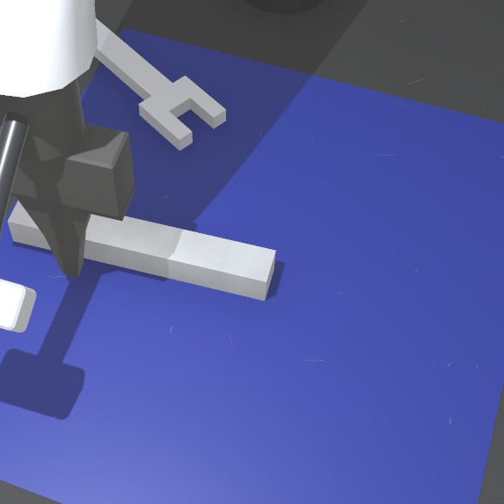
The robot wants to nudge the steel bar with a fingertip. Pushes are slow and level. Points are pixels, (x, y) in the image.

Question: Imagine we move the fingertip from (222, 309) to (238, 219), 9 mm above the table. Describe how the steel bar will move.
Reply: It slides, and turns counterclockwise by about 30° (seen from above).
